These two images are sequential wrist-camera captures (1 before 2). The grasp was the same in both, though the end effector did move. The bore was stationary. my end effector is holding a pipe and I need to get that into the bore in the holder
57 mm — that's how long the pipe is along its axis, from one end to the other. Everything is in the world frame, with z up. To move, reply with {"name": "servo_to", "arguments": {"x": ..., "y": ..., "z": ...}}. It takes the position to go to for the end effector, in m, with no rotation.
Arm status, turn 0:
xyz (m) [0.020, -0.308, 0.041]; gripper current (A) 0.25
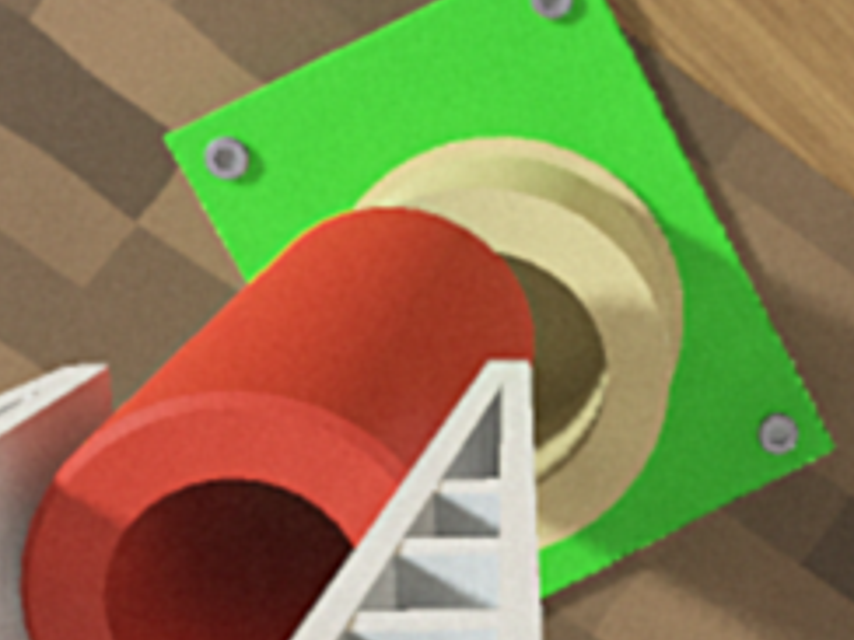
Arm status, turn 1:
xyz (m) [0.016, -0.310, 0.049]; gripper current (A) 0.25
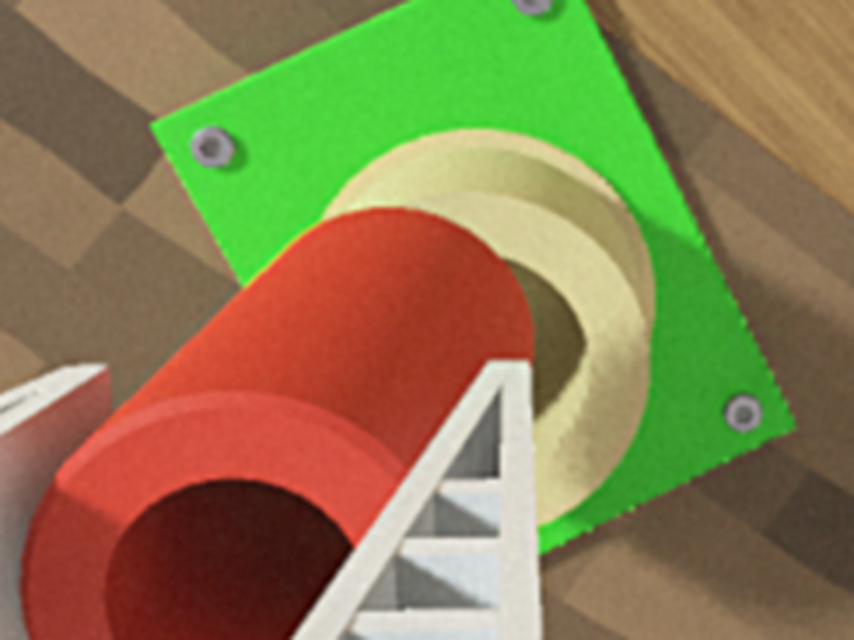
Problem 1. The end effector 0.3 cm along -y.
{"name": "servo_to", "arguments": {"x": 0.016, "y": -0.313, "z": 0.049}}
